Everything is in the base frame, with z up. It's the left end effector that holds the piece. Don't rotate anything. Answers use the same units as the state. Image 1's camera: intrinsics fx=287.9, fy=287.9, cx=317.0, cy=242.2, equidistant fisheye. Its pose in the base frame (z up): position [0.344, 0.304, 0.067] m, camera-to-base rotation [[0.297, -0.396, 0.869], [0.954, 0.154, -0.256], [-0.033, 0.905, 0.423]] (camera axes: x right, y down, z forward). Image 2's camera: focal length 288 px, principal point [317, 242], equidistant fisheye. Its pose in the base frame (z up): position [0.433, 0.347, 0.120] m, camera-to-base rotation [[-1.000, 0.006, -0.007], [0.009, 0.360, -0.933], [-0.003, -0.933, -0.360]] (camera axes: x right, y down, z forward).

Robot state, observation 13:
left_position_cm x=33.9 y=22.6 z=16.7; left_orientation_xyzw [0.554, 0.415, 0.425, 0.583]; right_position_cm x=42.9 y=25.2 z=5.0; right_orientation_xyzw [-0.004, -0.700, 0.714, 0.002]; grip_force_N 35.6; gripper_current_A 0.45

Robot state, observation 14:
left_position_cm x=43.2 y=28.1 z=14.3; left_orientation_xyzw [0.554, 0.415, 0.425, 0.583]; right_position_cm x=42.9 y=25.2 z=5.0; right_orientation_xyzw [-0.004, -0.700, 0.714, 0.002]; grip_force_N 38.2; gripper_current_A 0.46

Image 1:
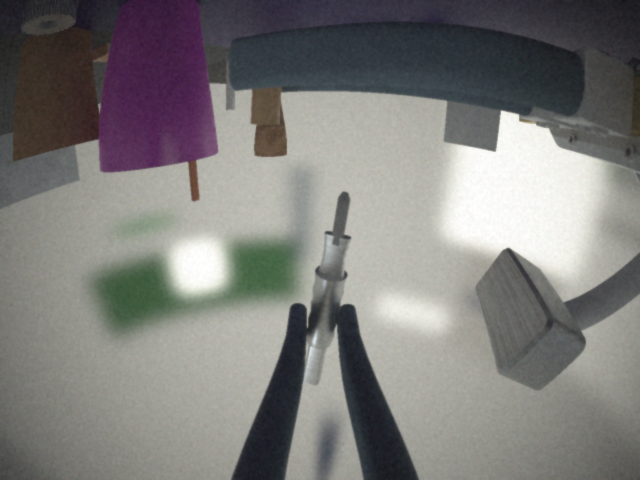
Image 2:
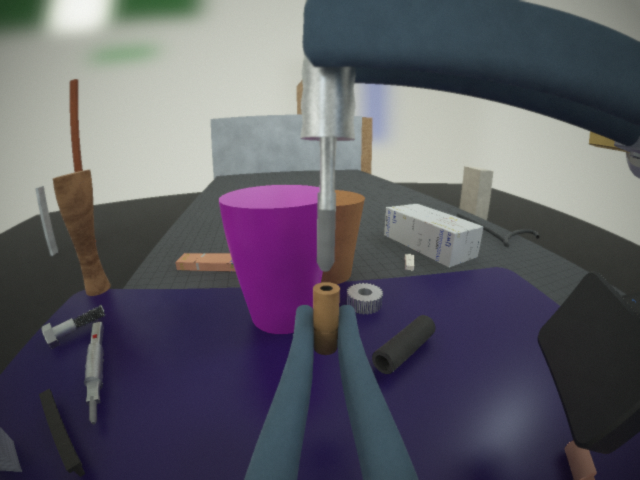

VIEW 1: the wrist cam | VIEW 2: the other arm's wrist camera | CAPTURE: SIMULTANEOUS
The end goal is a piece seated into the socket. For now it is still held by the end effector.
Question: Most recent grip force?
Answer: 38.2 N

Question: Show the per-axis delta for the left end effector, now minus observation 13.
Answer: x=9.3 y=5.5 z=-2.4
